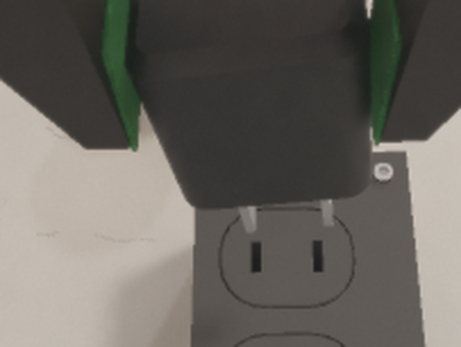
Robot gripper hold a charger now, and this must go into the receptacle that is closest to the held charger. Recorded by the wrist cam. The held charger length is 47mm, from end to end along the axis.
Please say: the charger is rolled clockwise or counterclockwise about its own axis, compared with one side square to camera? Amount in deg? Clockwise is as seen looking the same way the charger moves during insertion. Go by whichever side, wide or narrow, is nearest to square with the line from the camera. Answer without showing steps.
clockwise, 9°
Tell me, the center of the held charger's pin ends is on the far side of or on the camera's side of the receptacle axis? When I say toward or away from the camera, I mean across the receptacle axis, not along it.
camera's side
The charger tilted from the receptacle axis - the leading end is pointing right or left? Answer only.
right
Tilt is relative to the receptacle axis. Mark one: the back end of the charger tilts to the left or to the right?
left
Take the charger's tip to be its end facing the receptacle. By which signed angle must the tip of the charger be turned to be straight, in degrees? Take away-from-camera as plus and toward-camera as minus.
+5°
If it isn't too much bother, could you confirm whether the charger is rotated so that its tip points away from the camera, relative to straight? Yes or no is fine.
No
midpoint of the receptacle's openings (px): (286, 256)
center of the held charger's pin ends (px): (289, 213)
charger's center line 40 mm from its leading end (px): (251, 39)
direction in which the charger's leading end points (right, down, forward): [0.15, 0.46, 0.87]
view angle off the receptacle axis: 22°
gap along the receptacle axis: 29 mm
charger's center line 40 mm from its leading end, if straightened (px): (297, 64)
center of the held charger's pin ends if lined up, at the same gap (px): (290, 192)
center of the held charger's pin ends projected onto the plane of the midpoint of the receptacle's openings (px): (286, 274)
